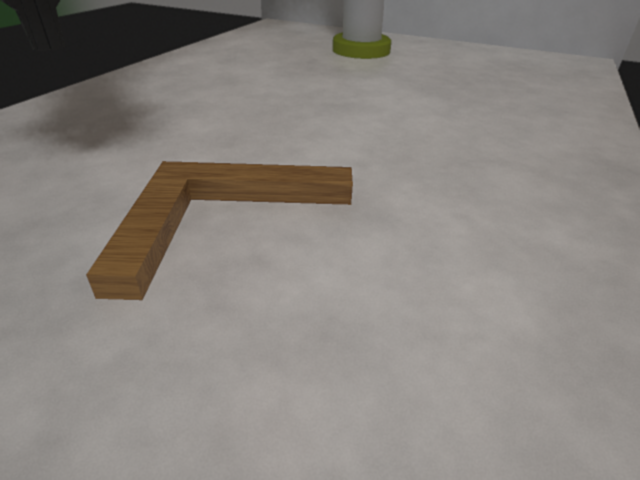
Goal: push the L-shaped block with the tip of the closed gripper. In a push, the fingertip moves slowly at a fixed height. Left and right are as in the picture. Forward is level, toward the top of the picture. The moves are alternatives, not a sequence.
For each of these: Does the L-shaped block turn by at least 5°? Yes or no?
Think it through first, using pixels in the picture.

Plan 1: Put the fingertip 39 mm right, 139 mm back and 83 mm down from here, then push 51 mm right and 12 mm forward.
Center of mass: (214, 200)
Path: (48, 282) to (150, 269)
Looking along the push, its line passes 69 mm right of the center of mass.
Pushing on the right turns it counterclockwise.
Answer: Yes

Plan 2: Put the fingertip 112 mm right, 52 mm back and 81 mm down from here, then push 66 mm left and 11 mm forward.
Center of mass: (214, 200)
Path: (216, 196) to (125, 186)
The line of the push goes through the center of mass.
That leaves almost no lever to turn it.
Answer: No

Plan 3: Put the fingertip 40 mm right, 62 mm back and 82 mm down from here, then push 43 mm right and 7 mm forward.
Center of mass: (214, 200)
Path: (106, 203) to (173, 199)
The line of the push goes through the center of mass.
That leaves almost no lever to turn it.
Answer: No
